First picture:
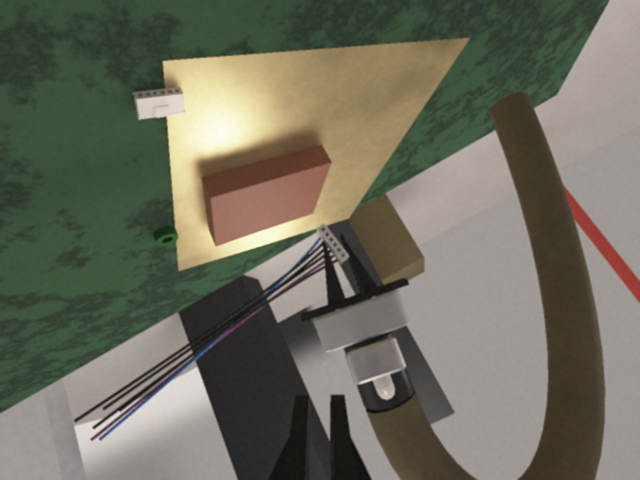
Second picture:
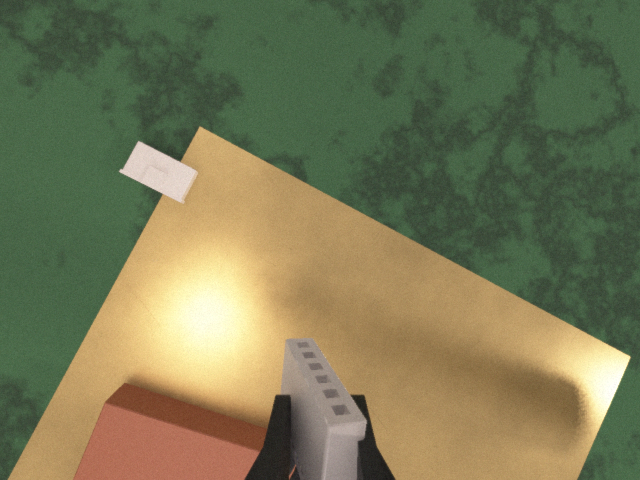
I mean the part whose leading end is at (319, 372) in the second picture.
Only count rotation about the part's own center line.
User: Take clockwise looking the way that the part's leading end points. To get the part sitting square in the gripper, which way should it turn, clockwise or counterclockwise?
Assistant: counterclockwise
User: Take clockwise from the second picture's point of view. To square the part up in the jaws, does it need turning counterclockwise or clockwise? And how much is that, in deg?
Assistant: clockwise, 17.6 degrees
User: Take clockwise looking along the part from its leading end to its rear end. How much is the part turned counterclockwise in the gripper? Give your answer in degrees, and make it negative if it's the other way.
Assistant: +17.6
